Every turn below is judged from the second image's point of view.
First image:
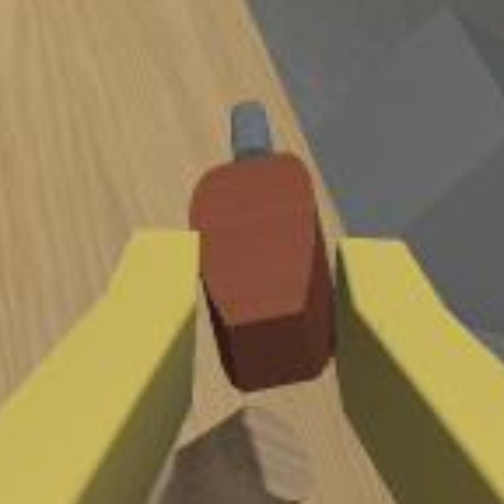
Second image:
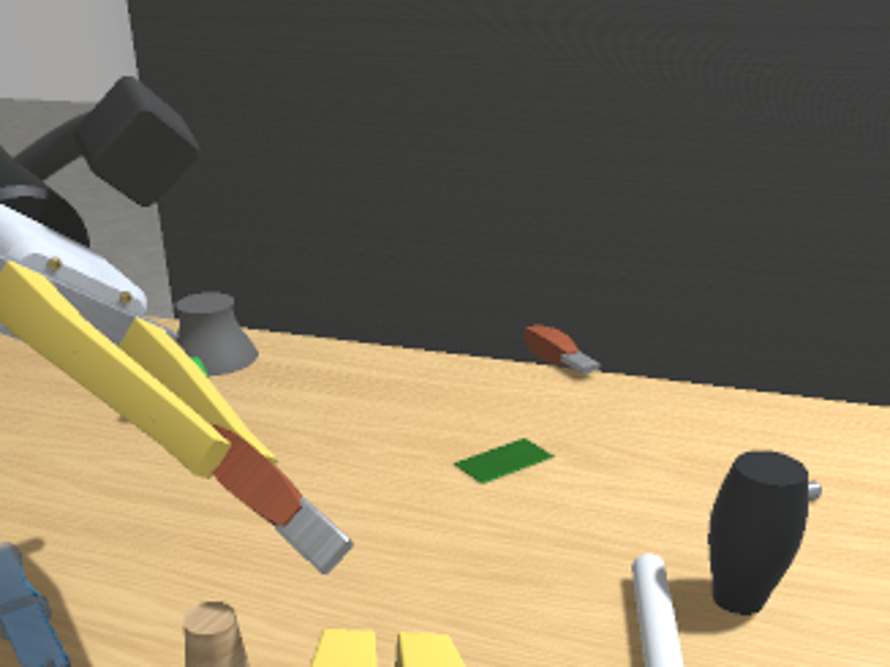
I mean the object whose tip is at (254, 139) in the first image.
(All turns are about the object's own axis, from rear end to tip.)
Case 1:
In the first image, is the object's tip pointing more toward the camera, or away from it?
Away
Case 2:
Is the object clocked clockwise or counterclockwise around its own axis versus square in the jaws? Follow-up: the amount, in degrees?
Clockwise, 15 degrees
